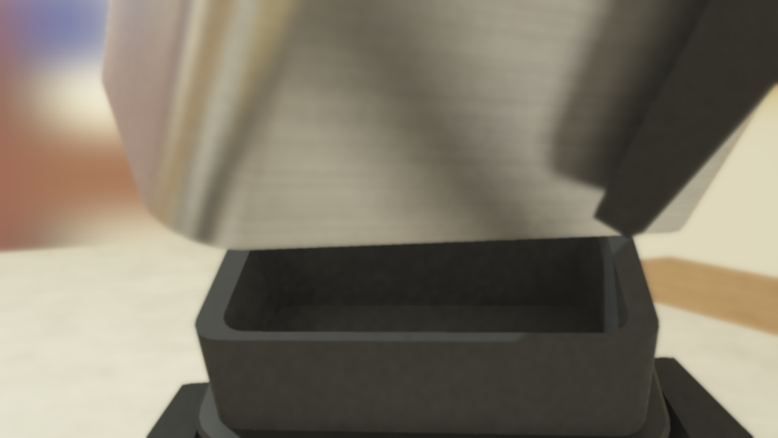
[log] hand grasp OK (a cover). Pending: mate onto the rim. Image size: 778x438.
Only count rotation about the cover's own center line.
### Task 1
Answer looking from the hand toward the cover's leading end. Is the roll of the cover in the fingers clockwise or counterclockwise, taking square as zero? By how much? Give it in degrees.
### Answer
29 deg clockwise
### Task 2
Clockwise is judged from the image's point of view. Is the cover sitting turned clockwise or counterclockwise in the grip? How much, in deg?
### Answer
29 deg clockwise
